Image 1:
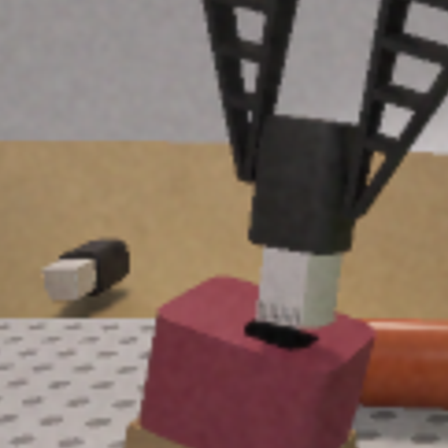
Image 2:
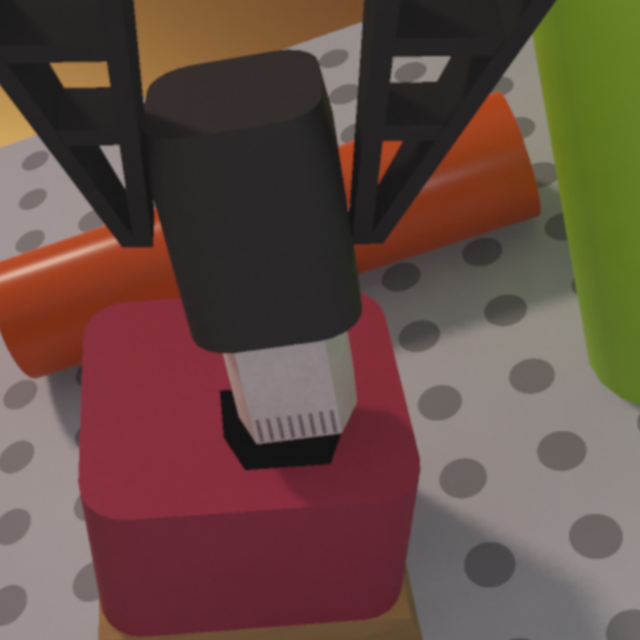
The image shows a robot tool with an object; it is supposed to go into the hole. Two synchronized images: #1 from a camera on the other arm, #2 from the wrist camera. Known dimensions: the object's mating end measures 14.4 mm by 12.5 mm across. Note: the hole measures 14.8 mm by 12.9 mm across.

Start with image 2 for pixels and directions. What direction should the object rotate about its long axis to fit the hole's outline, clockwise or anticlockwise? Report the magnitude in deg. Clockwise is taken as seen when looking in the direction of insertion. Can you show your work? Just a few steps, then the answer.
Across its tip, its midline runs from (239,411) to (356,396)
Matched to the hole, that would run from (239,414) to (356,393)
So it's rolled about 4° clockwise
Answer: anticlockwise, 4 degrees
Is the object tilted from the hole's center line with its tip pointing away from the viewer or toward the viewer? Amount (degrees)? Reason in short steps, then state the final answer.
If it were straight, the object would be seen about 41° from end-on
It's seen about 48° from end-on
Its back end leans 48 - 41 = 7° away from the viewer, so its tip points toward the viewer
Answer: toward, 7 degrees
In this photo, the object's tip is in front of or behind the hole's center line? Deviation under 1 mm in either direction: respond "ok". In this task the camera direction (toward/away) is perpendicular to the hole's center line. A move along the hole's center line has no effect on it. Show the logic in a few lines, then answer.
Image 2: tip at (297,403), hole at (282,425)
Image 1: tip at (290,321), hole at (278,334)
Let g be the gap along the axis, d the offset away from image 2's camera, and s the offset to the right in image 2
s ≈ 1.8 mm
In image 2 it looks 2.7 mm out along the axis: 0.63 g + 0.77 d - 0.01 s = 2.7
In image 1 it looks 3.3 mm out along the axis: 0.93 g + 0.33 d - 0.16 s = 3.3
Solving: g = 3.7 mm, d = 0.5 mm
Answer: ok
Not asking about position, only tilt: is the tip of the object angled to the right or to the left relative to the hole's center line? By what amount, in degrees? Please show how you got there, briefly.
Tip at (297,403)
30 mm back along its center line: (253,196)
If it were straight, that would be at (304,214)
The difference has a component of 51.4 px to the left
At about 9.55 px/mm, that's 51.4 / 9.55 = 5.4 mm
Its back end leans asin(5.4 / 30) = 10° that way, so its tip points to the right
Answer: right, 10 degrees
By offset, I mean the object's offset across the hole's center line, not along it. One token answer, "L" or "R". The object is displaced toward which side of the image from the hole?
R
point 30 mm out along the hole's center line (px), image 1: (310,200)
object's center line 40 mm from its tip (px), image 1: (314,131)
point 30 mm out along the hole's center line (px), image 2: (285,243)
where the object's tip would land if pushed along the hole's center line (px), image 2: (297,423)
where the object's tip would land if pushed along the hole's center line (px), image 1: (287,337)
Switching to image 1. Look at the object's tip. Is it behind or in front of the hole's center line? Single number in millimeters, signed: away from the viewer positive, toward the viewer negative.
-0.4
